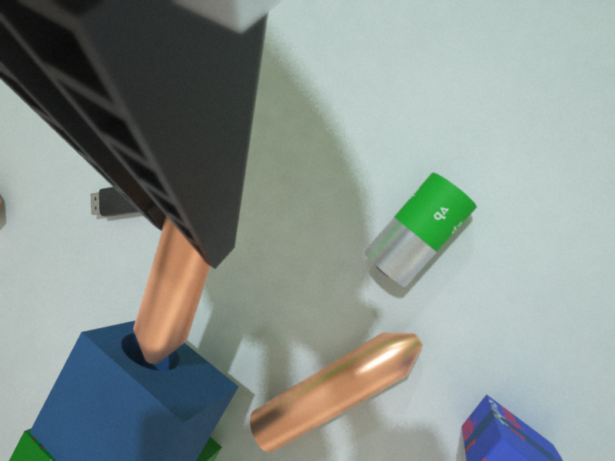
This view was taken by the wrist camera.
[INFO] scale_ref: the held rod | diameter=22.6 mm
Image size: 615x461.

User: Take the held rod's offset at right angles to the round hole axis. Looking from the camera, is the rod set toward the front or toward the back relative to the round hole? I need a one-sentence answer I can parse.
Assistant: It is set toward the front.
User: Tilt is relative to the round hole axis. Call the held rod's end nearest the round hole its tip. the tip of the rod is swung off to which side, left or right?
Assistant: right
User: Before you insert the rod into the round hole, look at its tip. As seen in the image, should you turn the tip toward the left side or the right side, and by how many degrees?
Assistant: The left side, 10 degrees
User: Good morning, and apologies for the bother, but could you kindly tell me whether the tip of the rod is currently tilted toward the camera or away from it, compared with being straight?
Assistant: Away
